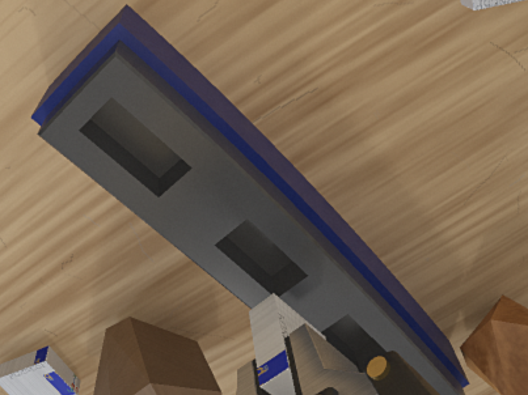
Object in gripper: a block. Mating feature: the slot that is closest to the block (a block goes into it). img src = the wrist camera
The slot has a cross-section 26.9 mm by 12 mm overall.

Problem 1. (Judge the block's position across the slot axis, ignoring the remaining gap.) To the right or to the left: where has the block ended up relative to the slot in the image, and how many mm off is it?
To the right, 3.1 mm
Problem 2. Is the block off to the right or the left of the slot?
It's off to the right.
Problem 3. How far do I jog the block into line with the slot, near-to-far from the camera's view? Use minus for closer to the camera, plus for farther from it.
-16.0 mm
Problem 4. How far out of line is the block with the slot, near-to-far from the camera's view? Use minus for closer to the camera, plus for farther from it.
+16.0 mm
